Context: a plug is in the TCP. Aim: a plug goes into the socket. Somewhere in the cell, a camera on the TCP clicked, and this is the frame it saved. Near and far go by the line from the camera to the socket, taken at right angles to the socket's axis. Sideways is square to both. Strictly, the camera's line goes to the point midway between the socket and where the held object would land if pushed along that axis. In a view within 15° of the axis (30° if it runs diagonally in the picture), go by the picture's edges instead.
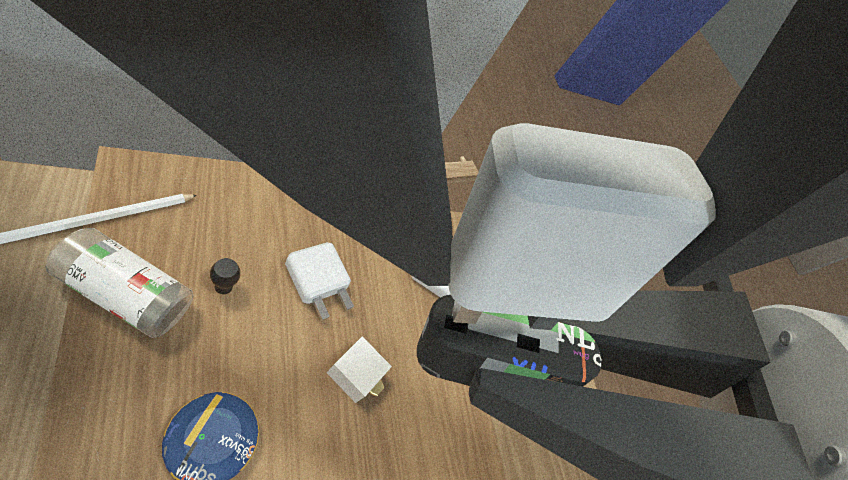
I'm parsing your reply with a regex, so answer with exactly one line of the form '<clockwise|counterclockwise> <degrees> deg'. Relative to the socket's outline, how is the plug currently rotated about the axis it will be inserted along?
counterclockwise 12 deg

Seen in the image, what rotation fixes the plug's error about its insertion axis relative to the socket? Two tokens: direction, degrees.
clockwise 12

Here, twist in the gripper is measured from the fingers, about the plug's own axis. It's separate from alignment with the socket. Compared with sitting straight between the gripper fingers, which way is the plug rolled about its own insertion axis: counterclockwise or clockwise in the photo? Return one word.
counterclockwise
